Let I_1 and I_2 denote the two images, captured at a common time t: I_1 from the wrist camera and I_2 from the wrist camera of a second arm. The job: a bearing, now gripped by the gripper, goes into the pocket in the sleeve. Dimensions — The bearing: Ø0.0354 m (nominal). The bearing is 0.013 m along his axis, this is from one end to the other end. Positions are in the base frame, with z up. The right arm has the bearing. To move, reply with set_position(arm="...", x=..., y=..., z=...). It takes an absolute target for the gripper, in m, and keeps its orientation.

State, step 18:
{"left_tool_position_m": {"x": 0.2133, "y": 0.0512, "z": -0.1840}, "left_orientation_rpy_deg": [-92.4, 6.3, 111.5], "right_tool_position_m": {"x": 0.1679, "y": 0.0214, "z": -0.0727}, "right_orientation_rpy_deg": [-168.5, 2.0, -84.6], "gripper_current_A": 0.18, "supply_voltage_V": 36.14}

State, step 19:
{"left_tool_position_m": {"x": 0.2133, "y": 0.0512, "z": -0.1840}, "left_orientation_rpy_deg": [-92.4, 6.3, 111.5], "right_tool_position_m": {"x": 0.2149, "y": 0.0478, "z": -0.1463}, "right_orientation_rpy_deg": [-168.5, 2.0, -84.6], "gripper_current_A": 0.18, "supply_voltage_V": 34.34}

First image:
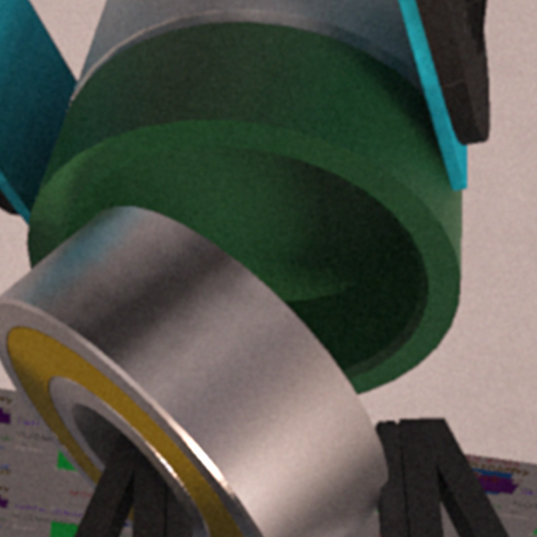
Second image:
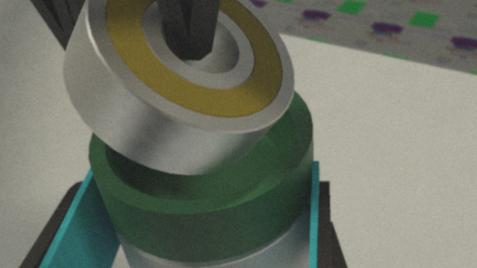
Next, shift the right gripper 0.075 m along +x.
set_position(arm="right", x=0.2899, y=0.0478, z=-0.1463)
